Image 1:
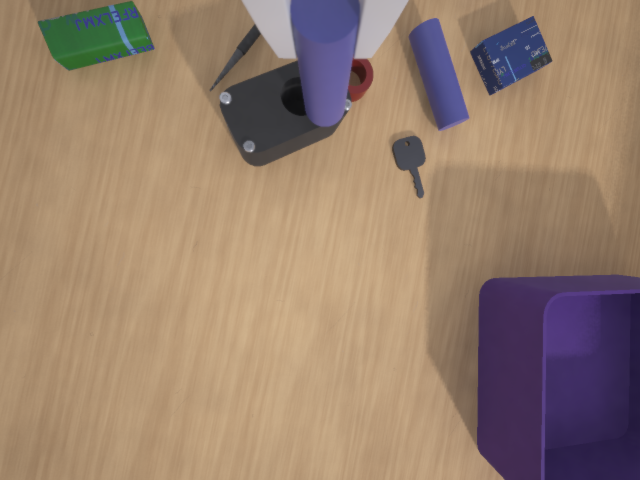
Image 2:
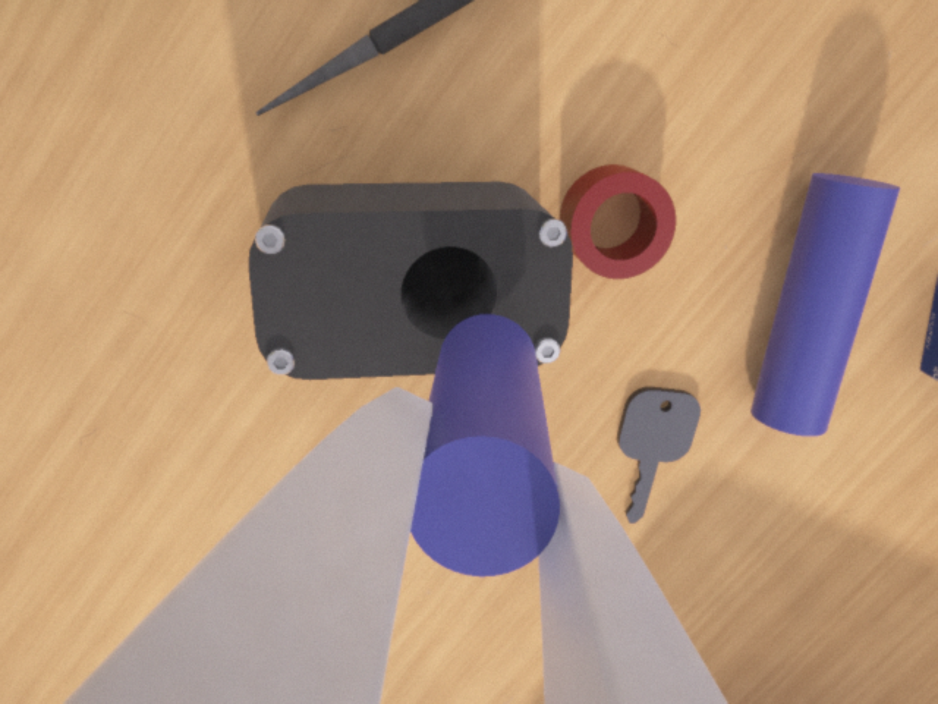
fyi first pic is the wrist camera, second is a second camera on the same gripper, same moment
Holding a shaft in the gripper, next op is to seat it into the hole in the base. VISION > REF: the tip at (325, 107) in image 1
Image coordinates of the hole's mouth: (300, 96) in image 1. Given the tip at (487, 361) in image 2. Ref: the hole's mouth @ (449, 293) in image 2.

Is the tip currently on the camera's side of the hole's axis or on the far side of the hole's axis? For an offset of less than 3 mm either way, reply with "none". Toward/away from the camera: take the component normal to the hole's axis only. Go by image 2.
Far side

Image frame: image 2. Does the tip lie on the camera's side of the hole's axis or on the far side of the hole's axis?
Far side

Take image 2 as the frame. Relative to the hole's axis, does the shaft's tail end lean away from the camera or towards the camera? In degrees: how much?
Towards, 8°

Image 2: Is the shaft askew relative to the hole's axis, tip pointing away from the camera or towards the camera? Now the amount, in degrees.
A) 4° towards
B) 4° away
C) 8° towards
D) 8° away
D
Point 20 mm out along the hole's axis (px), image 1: (303, 79)
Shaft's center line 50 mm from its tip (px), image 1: (325, 52)
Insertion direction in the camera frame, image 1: [-0.19, -0.01, 0.98]
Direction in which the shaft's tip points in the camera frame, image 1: [0.00, 0.00, 1.00]
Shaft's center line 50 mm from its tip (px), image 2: (484, 446)
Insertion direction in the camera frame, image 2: [-0.13, -0.37, 0.92]
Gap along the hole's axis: 9.1 mm
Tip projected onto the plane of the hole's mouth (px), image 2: (482, 347)
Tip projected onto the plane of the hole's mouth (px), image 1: (322, 113)

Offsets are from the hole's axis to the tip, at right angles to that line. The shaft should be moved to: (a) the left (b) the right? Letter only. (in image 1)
a

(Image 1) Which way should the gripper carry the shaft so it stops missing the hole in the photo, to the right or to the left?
It should carry it to the left.

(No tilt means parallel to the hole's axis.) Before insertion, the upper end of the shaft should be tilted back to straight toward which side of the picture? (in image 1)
Right

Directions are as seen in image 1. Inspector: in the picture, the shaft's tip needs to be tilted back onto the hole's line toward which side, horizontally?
Left
